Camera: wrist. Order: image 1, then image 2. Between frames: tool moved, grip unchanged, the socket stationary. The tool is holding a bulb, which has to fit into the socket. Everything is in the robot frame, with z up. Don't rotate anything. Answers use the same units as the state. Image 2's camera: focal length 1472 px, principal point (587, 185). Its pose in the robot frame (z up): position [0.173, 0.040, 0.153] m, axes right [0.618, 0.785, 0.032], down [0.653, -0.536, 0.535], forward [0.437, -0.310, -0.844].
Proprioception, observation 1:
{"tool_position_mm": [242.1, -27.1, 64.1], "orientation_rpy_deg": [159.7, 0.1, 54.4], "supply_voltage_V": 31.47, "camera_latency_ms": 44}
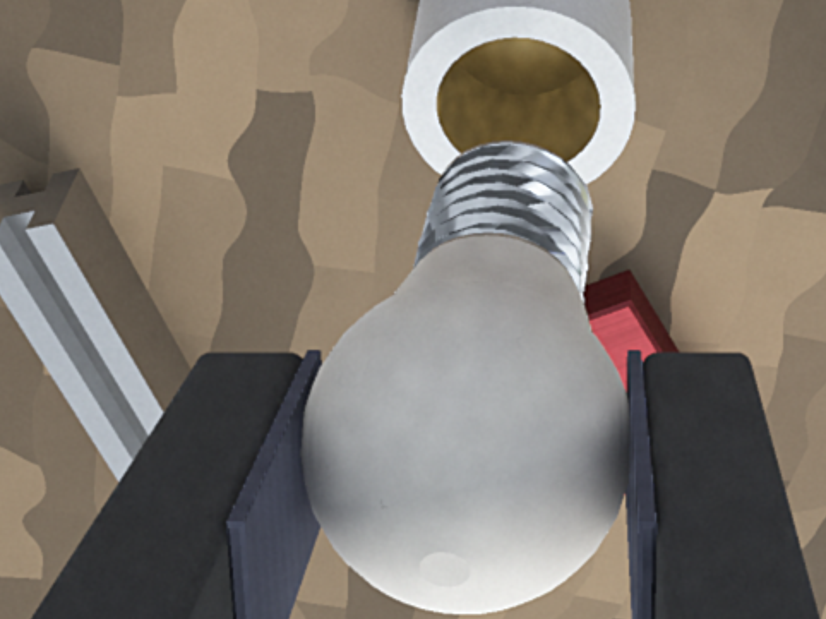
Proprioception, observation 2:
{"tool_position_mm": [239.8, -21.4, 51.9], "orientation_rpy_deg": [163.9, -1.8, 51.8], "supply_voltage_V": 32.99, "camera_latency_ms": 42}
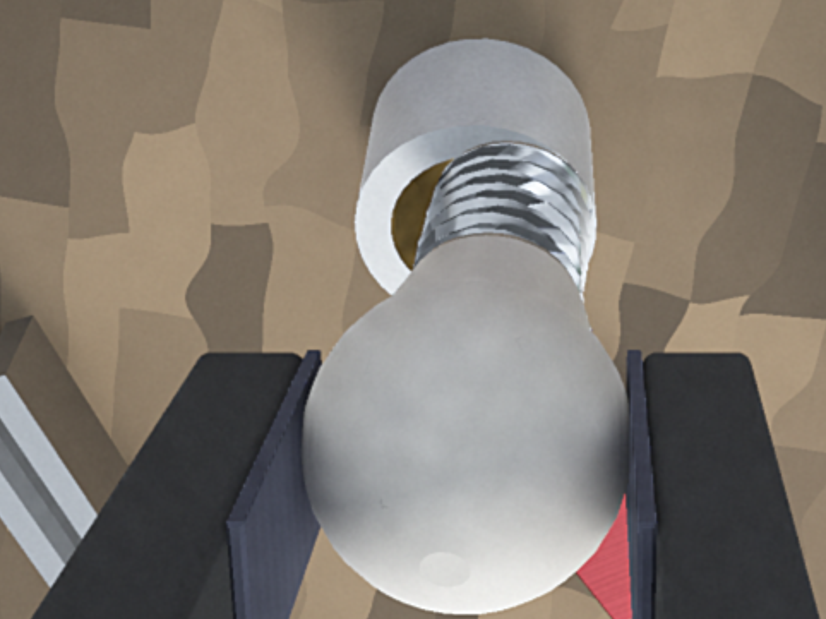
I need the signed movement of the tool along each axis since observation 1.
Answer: [-2.3, 5.7, -12.2]
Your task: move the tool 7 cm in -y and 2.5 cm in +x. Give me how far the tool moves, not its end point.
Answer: [25.0, -70.0, 0.0]
